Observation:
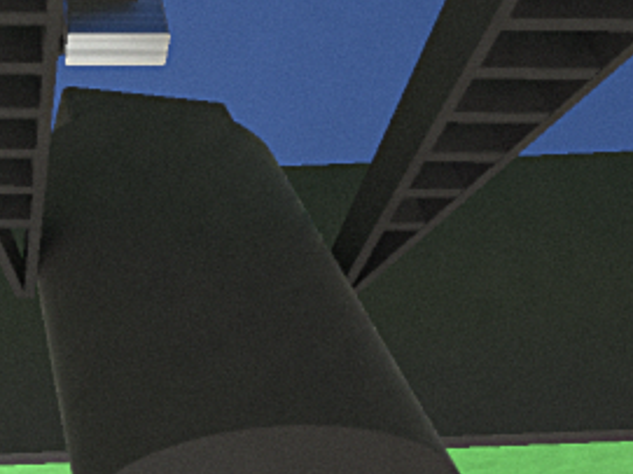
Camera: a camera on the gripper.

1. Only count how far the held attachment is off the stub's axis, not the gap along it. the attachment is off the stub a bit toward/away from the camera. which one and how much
away, 2.4 mm
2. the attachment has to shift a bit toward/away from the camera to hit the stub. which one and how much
toward, 2.4 mm
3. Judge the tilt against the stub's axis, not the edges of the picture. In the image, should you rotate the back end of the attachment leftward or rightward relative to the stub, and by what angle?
Leftward, 7°
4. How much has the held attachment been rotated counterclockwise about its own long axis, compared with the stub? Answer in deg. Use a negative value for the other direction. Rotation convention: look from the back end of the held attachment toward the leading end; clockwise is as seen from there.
-10
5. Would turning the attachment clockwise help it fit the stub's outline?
No.
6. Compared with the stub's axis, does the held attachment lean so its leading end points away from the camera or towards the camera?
Away
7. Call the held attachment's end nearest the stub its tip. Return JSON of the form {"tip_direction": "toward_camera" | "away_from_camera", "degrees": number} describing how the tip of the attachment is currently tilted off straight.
{"tip_direction": "away_from_camera", "degrees": 11}
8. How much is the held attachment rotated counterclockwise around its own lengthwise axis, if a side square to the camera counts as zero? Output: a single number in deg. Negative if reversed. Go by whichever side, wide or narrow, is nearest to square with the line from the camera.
-32
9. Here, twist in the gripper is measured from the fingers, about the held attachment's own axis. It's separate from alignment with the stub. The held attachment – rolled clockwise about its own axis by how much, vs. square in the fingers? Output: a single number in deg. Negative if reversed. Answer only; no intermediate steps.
+8
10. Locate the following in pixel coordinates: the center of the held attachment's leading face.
(133, 137)
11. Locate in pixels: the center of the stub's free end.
(117, 49)
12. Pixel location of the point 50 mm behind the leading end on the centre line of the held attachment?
(195, 300)
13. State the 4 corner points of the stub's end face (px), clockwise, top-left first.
(68, 33), (170, 33), (164, 65), (65, 65)
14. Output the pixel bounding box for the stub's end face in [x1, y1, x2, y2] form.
[65, 33, 170, 65]
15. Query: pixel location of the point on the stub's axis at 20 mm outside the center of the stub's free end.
(126, 110)
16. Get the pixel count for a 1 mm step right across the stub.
4.5
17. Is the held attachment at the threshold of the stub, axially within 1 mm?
No
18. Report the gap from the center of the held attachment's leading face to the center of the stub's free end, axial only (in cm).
2.58 cm
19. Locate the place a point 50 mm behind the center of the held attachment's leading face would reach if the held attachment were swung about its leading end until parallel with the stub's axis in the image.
(163, 341)
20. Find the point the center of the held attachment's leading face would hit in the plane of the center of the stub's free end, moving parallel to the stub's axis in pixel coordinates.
(121, 57)
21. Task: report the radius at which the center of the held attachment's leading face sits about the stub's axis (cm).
0.25 cm
